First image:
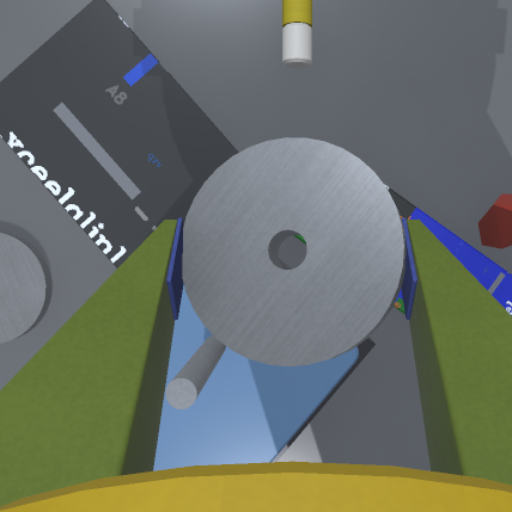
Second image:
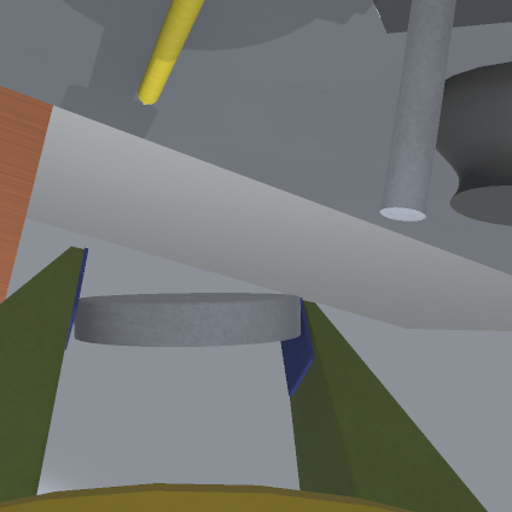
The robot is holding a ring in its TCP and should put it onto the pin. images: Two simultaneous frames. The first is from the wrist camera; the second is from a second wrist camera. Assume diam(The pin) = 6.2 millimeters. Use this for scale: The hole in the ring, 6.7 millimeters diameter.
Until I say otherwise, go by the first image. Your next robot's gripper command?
Tilt the ring's tail end 14 degrees right and 7 degrees down in the image, pivoting on its leading end. Move the ring 22.6 mm left and 28.1 mm down in the image. Then slide it straight on.
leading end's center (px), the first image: (296, 253)
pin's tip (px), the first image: (181, 393)
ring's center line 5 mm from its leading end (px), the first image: (289, 250)
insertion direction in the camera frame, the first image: [0.00, -0.02, 1.00]
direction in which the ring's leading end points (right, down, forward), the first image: [0.24, 0.11, 0.97]
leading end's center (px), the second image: (186, 297)
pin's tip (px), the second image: (402, 214)
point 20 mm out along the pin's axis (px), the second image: (382, 354)
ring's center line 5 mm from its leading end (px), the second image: (187, 326)
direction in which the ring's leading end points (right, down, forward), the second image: [-0.01, -1.00, 0.01]
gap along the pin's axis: 14.5 mm
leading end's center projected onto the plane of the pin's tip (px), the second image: (202, 216)
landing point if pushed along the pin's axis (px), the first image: (295, 251)
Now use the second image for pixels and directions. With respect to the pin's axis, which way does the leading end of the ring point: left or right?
left
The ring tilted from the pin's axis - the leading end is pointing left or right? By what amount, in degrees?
left, 11 degrees
